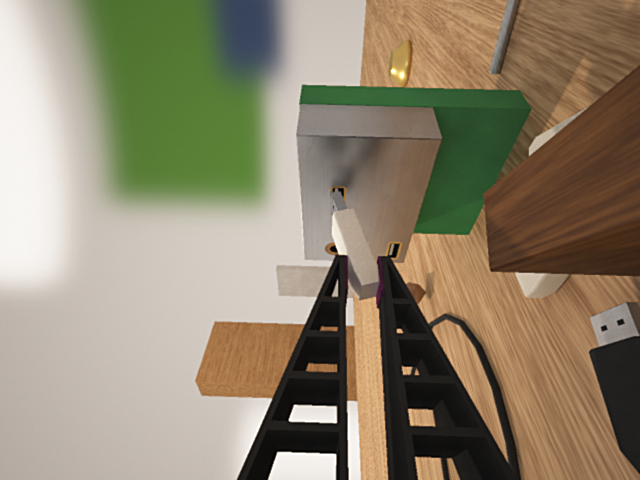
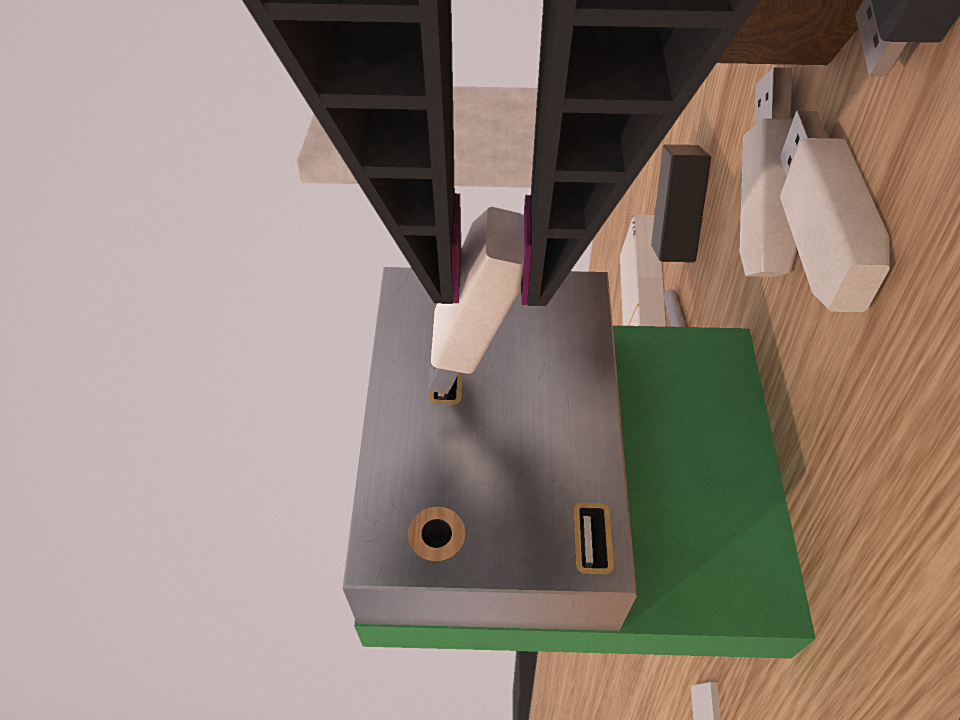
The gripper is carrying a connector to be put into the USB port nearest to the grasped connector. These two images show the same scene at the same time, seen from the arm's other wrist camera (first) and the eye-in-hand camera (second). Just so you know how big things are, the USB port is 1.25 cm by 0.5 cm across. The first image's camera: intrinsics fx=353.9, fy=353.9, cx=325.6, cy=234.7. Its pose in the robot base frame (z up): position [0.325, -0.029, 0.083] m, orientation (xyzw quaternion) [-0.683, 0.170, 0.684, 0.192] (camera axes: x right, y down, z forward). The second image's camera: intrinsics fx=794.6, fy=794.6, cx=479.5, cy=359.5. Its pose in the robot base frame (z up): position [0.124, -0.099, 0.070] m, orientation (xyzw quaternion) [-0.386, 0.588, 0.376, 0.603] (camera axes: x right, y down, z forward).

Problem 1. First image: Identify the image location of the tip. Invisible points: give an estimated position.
(334, 201)

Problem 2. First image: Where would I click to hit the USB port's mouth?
(337, 198)

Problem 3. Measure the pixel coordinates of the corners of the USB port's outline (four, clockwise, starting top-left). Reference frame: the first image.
(332, 187), (344, 188), (342, 208), (332, 207)

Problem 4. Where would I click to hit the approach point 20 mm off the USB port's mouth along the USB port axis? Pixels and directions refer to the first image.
(337, 232)

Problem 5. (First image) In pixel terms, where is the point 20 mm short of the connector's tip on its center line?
(347, 235)

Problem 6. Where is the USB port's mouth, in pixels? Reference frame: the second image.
(446, 376)

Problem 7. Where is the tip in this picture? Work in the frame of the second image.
(439, 369)

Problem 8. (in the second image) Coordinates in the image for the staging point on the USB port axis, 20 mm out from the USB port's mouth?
(443, 321)

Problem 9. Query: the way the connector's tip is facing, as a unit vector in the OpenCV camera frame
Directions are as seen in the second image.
[-0.29, 0.51, 0.81]

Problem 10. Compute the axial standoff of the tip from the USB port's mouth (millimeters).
2.2

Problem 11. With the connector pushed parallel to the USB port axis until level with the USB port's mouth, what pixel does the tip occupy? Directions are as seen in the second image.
(439, 374)

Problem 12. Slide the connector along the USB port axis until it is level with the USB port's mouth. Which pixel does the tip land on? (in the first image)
(334, 197)

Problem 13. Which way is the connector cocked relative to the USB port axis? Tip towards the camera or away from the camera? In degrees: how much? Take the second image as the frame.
4° away

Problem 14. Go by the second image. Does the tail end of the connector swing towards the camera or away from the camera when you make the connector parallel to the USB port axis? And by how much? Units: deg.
4° away

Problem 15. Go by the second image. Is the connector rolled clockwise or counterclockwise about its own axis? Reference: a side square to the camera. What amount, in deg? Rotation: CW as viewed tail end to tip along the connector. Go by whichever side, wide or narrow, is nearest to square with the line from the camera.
19° counterclockwise

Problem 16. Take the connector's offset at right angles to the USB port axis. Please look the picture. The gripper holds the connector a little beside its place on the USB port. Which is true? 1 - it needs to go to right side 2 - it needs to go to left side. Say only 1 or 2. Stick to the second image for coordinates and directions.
1

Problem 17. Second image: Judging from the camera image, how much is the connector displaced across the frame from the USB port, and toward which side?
1.4 mm toward the left

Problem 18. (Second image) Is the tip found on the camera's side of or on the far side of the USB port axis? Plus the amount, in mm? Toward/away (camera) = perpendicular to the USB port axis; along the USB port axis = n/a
0.4 mm to the far side
